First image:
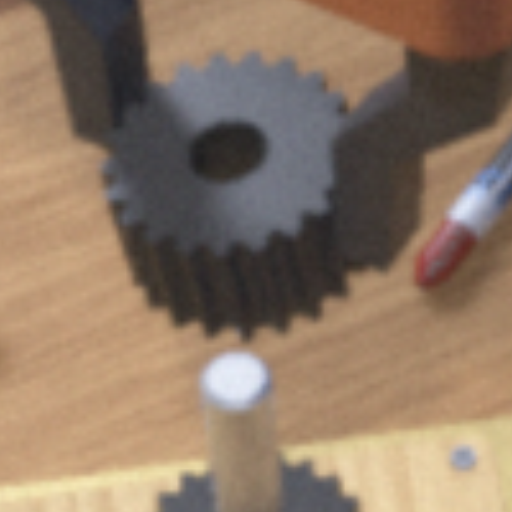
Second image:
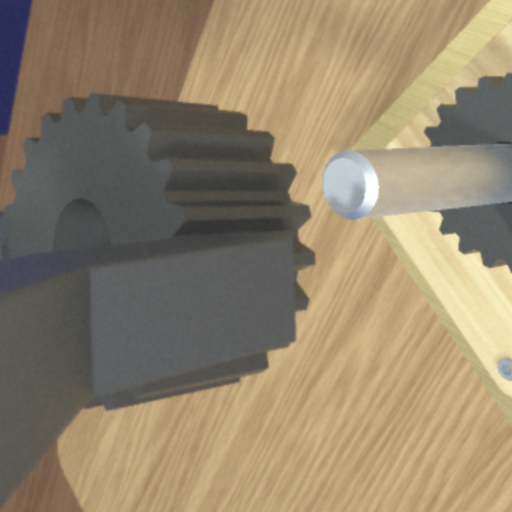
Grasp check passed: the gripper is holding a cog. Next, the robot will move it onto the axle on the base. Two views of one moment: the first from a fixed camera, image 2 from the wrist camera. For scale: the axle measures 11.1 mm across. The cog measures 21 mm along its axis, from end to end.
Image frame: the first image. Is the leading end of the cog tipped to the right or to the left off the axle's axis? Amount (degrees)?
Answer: 6° right

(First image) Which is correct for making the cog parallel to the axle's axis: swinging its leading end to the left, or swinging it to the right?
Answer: Left

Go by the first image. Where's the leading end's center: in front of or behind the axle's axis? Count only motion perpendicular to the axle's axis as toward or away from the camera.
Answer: Behind

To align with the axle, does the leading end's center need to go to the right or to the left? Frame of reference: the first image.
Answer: Left
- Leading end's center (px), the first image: (253, 239)
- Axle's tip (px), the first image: (235, 377)
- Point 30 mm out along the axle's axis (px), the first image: (222, 257)
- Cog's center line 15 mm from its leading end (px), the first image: (235, 177)
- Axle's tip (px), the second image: (344, 185)
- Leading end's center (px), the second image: (202, 240)
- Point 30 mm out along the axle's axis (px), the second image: (197, 196)
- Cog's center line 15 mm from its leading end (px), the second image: (119, 245)
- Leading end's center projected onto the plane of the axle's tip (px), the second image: (338, 224)
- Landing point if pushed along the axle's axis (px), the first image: (264, 351)
